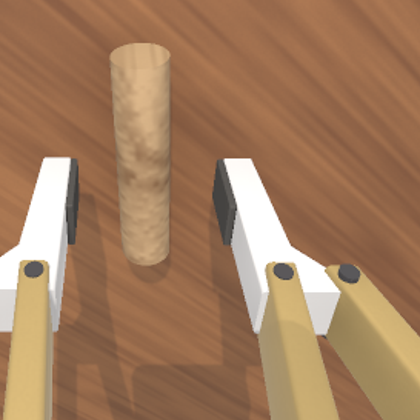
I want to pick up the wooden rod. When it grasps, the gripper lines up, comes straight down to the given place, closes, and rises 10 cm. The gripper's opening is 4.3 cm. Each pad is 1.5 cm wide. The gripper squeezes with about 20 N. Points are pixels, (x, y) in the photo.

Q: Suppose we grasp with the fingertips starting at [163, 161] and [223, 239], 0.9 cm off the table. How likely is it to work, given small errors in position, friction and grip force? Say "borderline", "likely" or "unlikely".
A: unlikely
